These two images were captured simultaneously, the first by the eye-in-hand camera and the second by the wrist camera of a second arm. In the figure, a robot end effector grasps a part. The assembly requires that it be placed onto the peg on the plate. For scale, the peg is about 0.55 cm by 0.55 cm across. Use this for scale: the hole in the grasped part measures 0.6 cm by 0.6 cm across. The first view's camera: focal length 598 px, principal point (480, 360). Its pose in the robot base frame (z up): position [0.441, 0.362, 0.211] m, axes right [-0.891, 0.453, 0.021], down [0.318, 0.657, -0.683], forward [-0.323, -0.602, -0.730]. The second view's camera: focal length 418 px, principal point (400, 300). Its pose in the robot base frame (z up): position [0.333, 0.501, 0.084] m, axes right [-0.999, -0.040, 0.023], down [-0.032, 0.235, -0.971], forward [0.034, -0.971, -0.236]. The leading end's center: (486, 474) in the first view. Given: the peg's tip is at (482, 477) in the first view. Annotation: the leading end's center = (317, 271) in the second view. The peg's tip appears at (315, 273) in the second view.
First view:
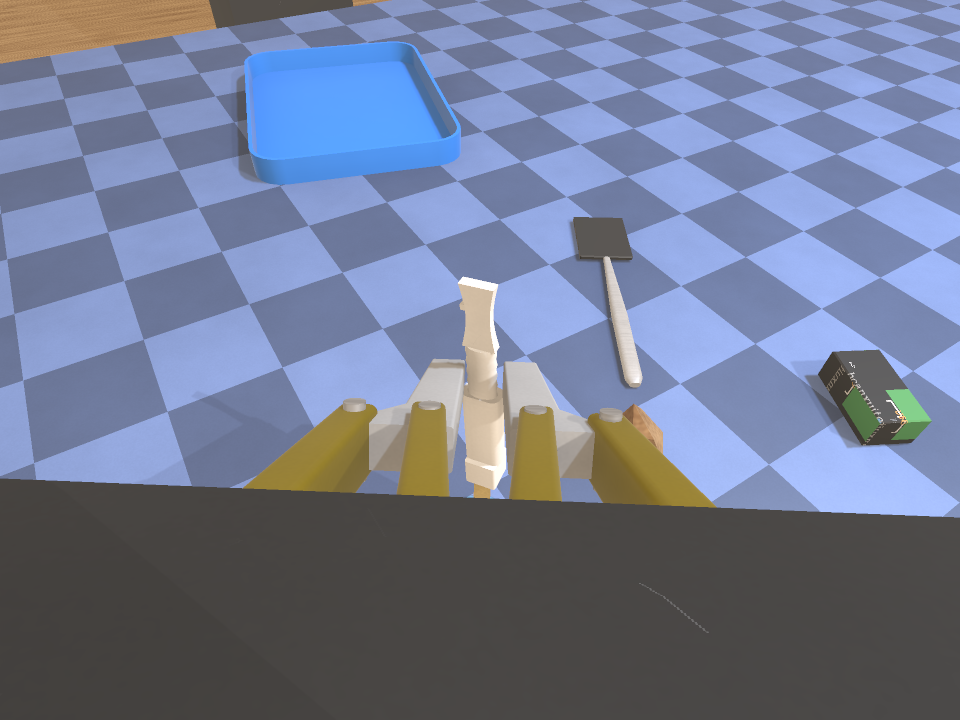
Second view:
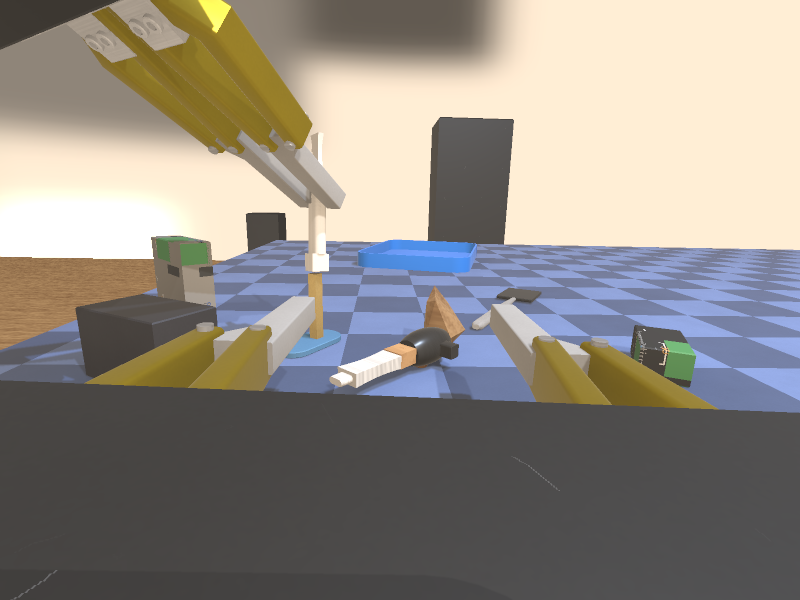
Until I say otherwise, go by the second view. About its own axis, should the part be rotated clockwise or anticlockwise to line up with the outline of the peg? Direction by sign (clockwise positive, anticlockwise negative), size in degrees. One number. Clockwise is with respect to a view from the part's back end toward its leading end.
-22
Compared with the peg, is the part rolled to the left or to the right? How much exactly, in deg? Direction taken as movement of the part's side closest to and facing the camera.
Left, 22°
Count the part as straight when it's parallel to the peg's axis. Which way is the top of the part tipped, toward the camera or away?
away
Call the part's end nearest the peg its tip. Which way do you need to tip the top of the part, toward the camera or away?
toward
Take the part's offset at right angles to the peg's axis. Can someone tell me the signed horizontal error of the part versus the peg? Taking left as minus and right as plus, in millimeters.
+1 mm
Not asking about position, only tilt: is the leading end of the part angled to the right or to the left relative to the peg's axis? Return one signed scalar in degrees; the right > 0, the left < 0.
-1
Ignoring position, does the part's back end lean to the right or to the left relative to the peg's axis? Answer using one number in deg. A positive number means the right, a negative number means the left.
1
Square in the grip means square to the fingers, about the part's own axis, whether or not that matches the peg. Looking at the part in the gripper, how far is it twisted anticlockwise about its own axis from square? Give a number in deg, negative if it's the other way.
-22
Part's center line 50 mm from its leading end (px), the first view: (481, 358)
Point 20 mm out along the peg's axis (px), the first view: (484, 441)
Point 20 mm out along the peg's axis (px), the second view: (314, 237)
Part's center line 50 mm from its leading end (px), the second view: (317, 180)
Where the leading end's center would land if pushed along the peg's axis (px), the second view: (317, 273)
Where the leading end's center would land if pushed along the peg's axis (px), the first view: (486, 476)
